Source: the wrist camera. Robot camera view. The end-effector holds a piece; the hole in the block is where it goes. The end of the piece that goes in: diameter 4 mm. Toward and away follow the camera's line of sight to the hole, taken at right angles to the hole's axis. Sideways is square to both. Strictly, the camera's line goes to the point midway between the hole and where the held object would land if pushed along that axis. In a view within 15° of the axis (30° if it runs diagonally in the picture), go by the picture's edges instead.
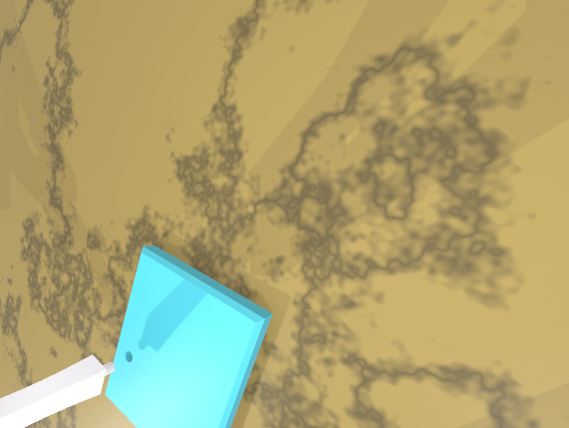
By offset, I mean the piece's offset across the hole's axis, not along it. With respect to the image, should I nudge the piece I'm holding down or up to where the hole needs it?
up

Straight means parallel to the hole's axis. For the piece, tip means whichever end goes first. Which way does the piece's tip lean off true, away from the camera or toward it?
Toward

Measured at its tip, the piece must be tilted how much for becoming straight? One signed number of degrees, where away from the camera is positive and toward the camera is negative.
+2°

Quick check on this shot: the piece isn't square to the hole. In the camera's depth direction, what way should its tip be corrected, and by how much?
Away from the camera, 2°
